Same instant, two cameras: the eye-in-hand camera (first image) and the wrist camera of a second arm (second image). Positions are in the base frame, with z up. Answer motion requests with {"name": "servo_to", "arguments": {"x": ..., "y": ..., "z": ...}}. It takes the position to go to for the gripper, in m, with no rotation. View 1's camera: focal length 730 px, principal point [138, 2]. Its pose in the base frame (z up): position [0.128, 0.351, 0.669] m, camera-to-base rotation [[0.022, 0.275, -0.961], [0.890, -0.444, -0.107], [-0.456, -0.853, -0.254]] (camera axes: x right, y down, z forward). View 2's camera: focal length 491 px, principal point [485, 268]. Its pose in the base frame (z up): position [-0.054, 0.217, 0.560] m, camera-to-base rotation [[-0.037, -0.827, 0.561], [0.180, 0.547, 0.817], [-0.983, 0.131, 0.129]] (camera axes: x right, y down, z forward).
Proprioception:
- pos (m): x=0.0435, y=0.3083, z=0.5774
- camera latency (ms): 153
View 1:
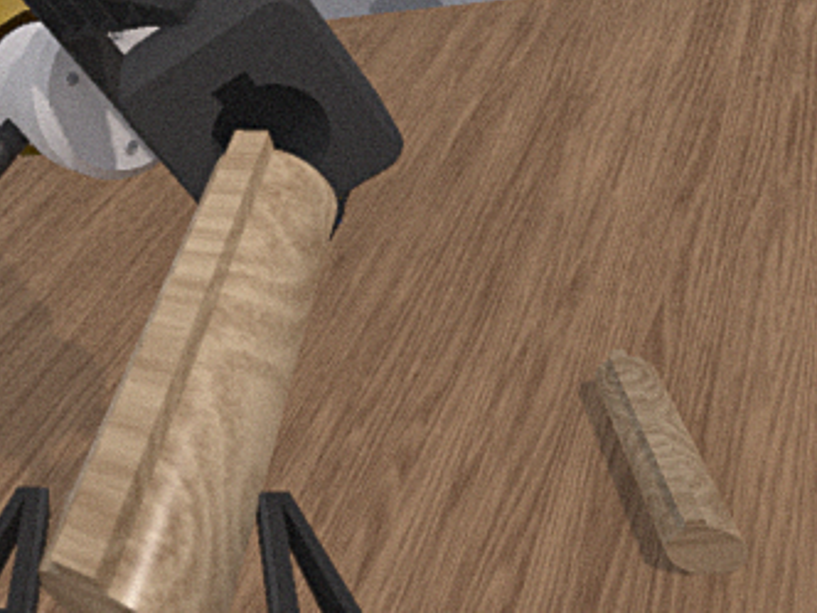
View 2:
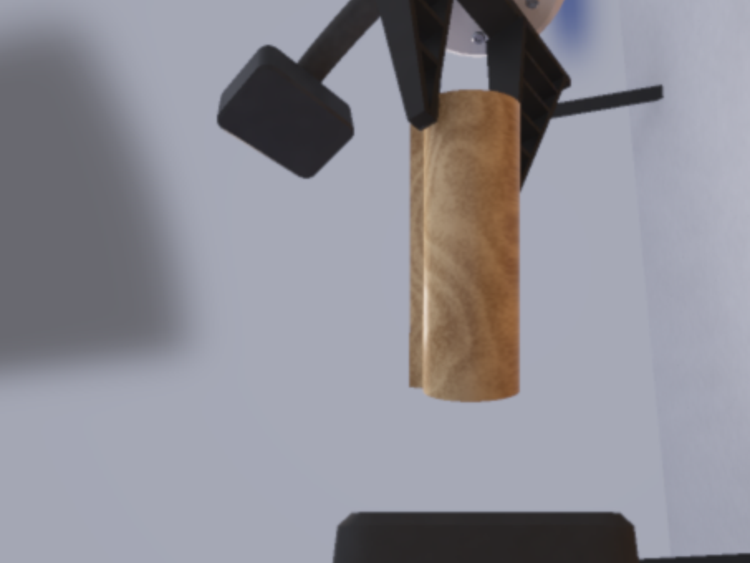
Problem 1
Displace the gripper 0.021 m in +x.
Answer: {"name": "servo_to", "arguments": {"x": 0.0645, "y": 0.3083, "z": 0.5774}}
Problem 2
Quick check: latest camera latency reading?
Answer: 153 ms
